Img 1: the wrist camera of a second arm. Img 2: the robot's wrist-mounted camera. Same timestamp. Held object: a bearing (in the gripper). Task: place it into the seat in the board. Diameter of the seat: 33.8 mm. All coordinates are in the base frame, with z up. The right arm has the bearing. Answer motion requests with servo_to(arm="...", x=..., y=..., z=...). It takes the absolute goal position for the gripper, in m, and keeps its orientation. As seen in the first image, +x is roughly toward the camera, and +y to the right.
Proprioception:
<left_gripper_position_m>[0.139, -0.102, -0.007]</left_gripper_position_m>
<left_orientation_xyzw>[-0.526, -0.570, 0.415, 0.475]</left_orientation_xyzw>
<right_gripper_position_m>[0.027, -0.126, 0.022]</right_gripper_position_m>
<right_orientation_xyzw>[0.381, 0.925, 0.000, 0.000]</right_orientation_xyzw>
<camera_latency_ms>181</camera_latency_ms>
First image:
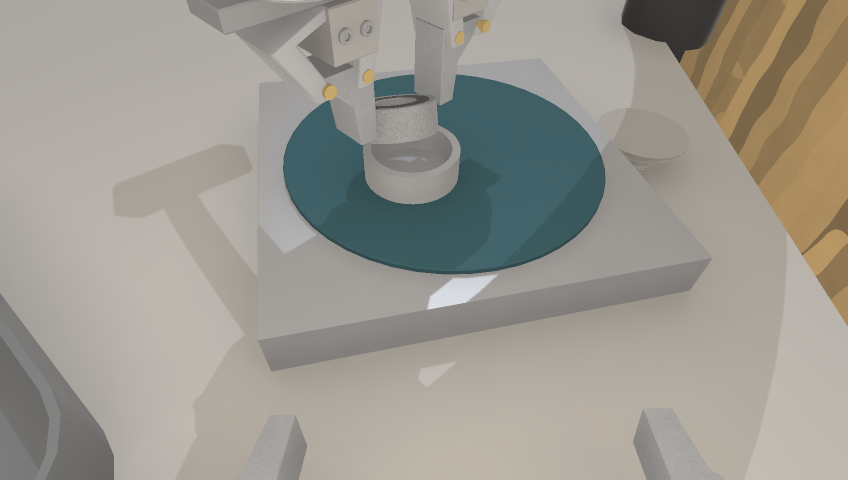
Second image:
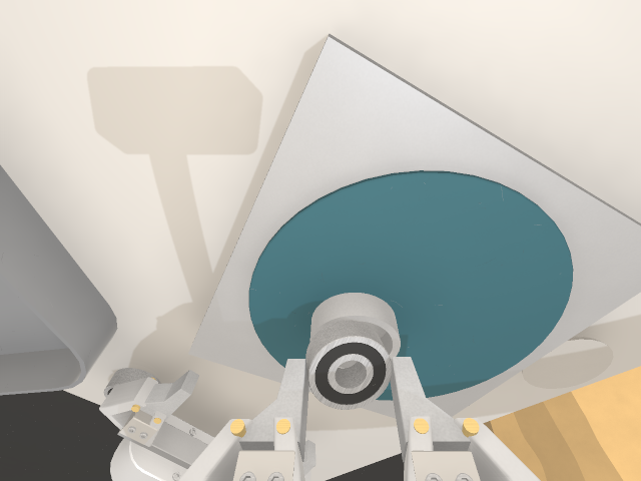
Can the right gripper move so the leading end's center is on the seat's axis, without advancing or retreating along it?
servo_to(arm="right", x=0.026, y=-0.120, z=0.022)

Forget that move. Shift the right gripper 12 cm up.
servo_to(arm="right", x=0.027, y=-0.126, z=0.142)
